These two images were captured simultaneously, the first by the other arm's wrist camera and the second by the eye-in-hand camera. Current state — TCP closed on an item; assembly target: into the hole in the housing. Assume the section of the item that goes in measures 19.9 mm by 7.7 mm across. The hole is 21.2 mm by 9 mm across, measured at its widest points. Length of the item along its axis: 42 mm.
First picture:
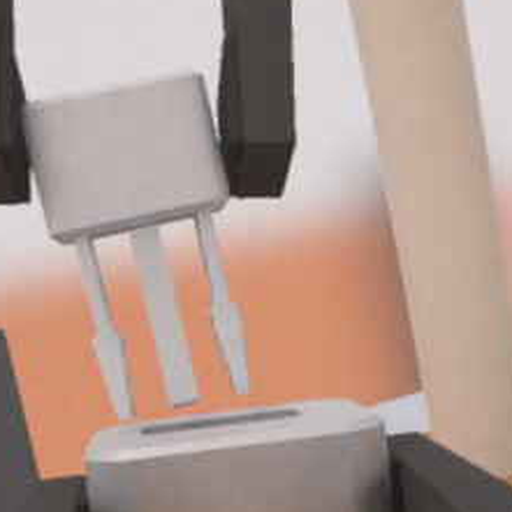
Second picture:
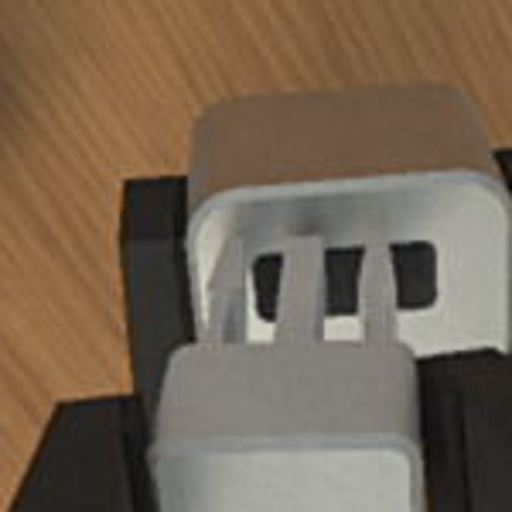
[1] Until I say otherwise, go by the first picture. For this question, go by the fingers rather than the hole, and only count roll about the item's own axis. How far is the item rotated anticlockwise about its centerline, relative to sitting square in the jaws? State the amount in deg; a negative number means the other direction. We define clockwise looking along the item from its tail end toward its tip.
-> 0

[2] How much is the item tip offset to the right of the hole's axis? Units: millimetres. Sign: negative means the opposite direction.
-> -4.5

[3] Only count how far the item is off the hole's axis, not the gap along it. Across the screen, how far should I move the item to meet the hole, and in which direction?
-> 4.5 mm to the right

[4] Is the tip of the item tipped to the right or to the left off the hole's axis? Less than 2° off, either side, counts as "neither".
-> Right

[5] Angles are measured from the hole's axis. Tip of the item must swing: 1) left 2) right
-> 1

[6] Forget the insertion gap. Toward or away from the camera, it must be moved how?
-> Toward the camera

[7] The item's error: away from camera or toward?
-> Away from the camera.

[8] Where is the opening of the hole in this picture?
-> (220, 421)

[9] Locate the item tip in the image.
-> (184, 402)

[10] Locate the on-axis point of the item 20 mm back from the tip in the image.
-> (150, 257)

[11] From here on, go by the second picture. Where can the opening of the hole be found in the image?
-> (345, 282)

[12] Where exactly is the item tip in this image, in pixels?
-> (306, 265)

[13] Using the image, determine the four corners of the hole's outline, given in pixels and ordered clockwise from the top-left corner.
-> (250, 254), (436, 239), (438, 308), (256, 323)

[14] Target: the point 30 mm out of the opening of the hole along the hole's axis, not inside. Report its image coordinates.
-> (370, 431)

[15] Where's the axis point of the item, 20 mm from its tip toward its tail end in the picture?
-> (297, 360)

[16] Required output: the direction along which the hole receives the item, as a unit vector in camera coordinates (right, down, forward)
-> [-0.06, -0.53, 0.85]

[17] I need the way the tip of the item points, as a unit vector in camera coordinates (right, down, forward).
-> [0.05, -0.53, 0.85]

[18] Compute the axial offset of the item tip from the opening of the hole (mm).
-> 2.7

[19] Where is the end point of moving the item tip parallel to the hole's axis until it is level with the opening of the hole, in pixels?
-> (305, 254)

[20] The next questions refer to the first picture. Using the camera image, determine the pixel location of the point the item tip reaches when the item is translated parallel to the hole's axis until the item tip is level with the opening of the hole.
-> (187, 422)
